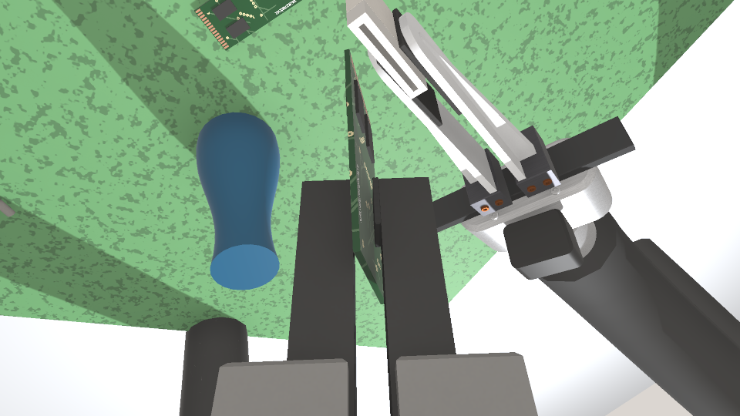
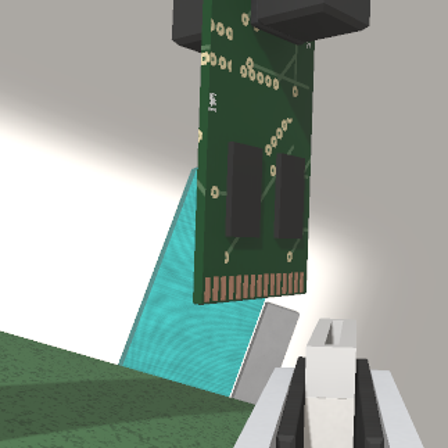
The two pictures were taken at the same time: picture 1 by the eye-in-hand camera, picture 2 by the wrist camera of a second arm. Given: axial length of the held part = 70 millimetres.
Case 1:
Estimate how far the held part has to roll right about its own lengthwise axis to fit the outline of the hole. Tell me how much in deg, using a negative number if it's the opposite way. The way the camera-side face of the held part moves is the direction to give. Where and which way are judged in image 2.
25

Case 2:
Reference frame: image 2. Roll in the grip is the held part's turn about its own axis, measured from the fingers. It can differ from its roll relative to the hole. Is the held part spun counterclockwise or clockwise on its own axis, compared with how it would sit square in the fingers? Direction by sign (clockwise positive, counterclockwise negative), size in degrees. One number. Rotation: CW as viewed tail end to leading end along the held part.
-11

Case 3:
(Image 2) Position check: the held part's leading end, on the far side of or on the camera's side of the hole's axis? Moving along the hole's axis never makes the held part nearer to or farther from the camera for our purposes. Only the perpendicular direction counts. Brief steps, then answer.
Image 2: leading end at x=256, y=298, hole at x=335, y=330
Image 1: leading end at x=358, y=89, hole at x=390, y=60
Let g be the gap along the axis, d the offset away from image 2's camera, and s the offset to the right in image 2
s ≈ -13.0 mm
In image 2 it looks 4.8 mm out along the axis: 0.99 g + 0.12 d + 0.01 s = 4.8
In image 1 it looks 7.2 mm out along the axis: 0.59 g - 0.68 d - 0.43 s = 7.2
Solving: g = 4.8 mm, d = 1.8 mm
Final answer: far side

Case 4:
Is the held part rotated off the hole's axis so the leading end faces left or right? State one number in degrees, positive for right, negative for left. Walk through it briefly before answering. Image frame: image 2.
Leading end at x=256, y=298
30 mm back along its center line: x=262, y=115
If it were straight, that would be at x=262, y=115
The difference has a component of 0.0 px left
At about 6.15 px/mm, that's 0.0 / 6.15 = 0.0 mm
Its tail end leans asin(0.0 / 30) = 0° that way
Final answer: 0
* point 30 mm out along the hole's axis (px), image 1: x=400, y=125
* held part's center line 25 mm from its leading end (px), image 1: x=362, y=144
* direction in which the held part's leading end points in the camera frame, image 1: [-0.06, -0.82, 0.57]
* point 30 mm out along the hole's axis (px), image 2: x=341, y=146
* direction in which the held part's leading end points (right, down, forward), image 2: [-0.03, 1.00, 0.00]
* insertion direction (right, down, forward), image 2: [-0.03, 1.00, 0.00]
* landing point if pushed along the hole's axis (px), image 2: x=255, y=327
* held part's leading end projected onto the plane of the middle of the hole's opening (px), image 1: x=357, y=79

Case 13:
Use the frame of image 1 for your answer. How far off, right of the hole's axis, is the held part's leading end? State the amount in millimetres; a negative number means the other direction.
-11.6
